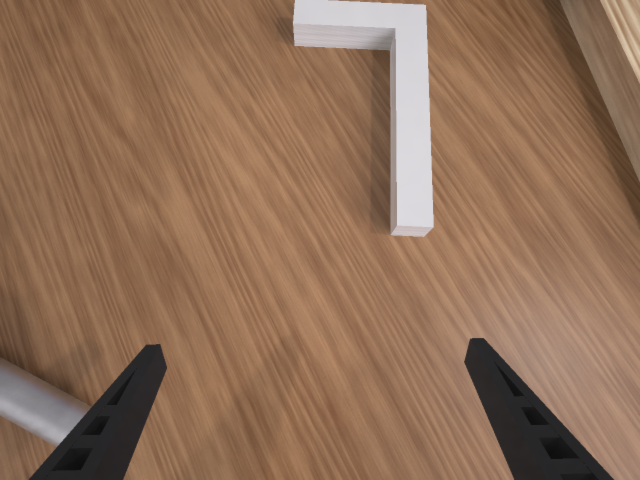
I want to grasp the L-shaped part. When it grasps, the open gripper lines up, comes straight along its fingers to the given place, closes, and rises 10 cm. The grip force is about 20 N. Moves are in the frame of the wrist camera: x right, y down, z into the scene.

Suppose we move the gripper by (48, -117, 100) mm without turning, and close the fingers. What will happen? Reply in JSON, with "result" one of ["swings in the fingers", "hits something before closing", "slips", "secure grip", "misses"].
{"result": "secure grip"}

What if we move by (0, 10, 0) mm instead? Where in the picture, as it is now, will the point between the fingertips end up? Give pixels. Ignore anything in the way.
(316, 390)

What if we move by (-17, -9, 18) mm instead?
(263, 308)

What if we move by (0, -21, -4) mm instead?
(316, 275)
